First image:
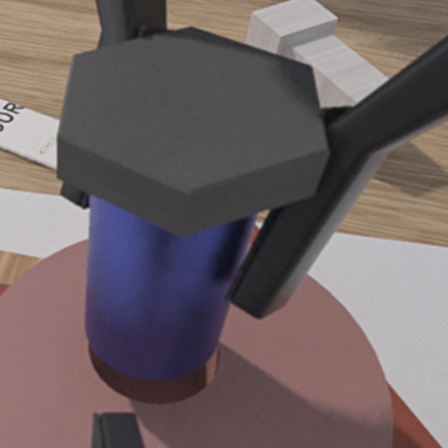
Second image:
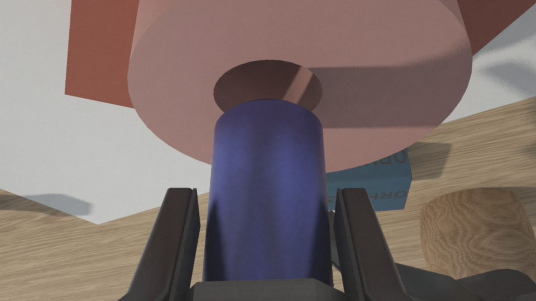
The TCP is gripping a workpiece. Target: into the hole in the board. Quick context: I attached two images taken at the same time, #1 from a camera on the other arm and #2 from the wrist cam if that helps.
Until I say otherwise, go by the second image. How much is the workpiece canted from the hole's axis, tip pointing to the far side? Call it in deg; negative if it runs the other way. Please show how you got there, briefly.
If it were straight, the workpiece would be seen about 58° from end-on
It's seen about 55° from end-on
Its back end leans 58 - 55 = 3° to the near side, so its tip points to the far side
Answer: 3
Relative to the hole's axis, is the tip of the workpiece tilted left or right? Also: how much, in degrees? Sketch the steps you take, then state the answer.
Tip at (268, 127)
30 mm back along its center line: (267, 233)
If it were straight, that would be at (271, 235)
The difference has a component of 3.5 px left
At about 4.31 px/mm, that's 3.5 / 4.31 = 0.8 mm
Its back end leans asin(0.8 / 30) = 2° that way, so its tip points right
Answer: Right, 2 deg
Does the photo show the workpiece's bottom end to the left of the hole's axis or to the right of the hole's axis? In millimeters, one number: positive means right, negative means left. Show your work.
Tip at (268, 127), hole at (268, 95)
Gap along the axis ≈ 8.7 mm
Pushed straight in, it lands at (267, 100)
Its miss has a component of 0.2 px left
Scale that way ≈ 3.67 px/mm
Offset = 0.2 / 3.67 = 0.1 mm
Answer: -0.1
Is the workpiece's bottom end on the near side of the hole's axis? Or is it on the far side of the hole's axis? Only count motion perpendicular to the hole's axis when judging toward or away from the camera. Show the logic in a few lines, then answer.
The second image: tip at (268, 127), hole at (268, 95)
The first image: tip at (150, 330), hole at (153, 347)
Let g be the gap along the axis, d the offset away from the second image's camera, and s the offset to the right in the second image
s ≈ -0.1 mm
In the second image it looks 8.4 mm out along the axis: 0.81 g + 0.59 d = 8.4
In the first image it looks 3.4 mm out along the axis: 0.57 g - 0.71 d - 0.41 s = 3.4
Solving: g = 8.7 mm, d = 2.3 mm
Answer: Far side
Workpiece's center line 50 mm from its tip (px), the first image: (186, 125)
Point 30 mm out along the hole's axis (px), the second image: (270, 197)
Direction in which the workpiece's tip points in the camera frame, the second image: [0.01, -0.84, 0.54]
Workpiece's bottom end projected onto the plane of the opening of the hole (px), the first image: (146, 353)
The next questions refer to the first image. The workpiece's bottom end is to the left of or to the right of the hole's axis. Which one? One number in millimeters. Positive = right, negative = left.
-1.2
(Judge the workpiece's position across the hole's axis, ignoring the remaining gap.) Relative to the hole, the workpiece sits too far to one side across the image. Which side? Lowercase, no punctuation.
left
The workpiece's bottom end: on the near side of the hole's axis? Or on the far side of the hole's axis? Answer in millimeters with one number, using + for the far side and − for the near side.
-2.0
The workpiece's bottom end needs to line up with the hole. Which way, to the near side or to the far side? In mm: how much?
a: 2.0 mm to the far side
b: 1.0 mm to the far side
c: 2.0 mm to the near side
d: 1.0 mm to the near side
a
